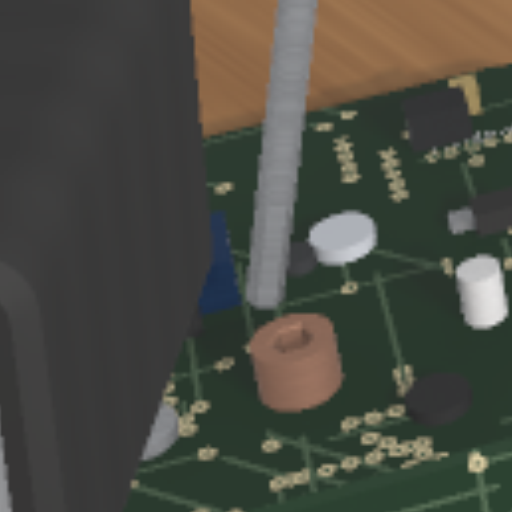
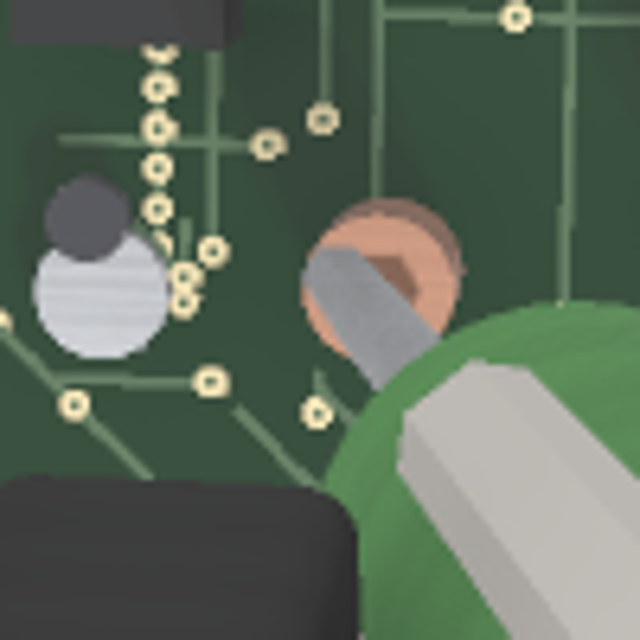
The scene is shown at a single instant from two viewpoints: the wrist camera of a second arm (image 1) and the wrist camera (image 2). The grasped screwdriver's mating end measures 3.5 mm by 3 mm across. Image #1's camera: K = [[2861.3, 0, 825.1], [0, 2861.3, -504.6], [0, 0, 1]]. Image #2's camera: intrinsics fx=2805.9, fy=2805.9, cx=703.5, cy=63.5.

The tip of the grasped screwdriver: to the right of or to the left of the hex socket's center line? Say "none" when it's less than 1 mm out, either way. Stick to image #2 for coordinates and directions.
Left
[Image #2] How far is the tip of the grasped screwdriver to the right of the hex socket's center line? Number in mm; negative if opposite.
-2
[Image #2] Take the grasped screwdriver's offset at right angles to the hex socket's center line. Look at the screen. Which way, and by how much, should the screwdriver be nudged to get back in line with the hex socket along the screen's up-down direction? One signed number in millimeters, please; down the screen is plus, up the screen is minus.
+2 mm
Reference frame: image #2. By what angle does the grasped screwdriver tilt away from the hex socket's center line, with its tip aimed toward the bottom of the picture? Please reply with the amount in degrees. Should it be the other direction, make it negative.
1
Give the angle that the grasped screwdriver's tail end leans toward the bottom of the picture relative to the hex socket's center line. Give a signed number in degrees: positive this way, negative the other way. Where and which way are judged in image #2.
-1
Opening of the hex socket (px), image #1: (291,338)
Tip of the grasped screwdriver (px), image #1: (264,300)
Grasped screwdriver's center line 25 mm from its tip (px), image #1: (291,53)
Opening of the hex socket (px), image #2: (378,290)
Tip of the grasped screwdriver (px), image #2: (335,274)
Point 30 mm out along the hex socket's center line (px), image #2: (296,443)
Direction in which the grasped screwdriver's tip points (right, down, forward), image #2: [-0.27, -0.11, 0.96]
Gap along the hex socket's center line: 4 mm
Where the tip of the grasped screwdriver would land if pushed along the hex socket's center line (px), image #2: (344,260)
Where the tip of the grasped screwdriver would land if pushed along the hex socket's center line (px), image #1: (271,334)
